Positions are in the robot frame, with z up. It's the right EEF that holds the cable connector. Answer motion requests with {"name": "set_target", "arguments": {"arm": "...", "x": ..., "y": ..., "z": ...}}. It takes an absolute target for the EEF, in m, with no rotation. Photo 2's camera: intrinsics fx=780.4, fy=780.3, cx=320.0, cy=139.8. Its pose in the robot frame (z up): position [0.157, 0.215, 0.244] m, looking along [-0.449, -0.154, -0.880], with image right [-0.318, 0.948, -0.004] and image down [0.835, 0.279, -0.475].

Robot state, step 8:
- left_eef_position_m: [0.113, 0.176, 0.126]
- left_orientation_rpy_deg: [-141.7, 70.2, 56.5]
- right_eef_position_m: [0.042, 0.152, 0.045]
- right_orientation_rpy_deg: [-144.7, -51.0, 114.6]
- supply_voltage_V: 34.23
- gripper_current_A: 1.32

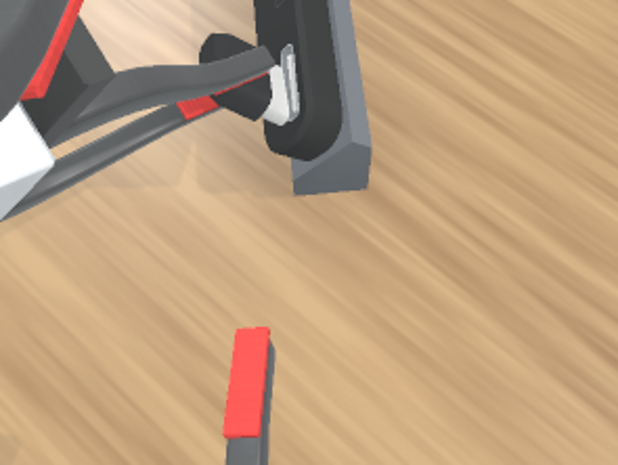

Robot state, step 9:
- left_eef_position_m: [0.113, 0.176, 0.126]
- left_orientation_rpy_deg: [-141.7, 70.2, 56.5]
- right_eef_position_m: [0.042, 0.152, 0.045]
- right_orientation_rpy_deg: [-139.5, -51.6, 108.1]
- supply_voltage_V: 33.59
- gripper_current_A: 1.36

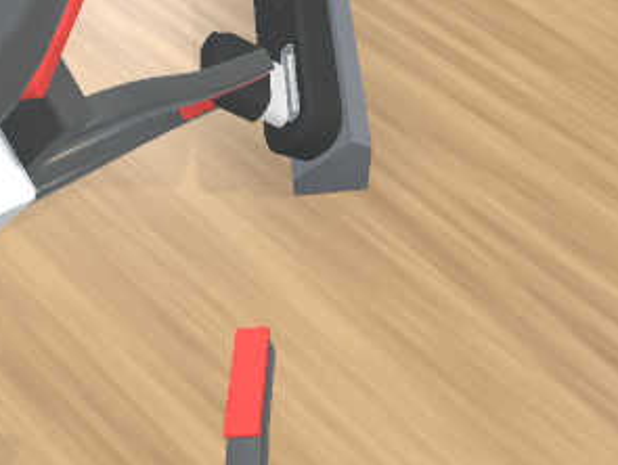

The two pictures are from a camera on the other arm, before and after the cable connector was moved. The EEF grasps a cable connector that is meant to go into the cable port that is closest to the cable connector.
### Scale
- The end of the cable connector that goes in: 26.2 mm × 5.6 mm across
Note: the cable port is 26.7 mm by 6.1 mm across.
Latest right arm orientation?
[-139.5, -51.6, 108.1]
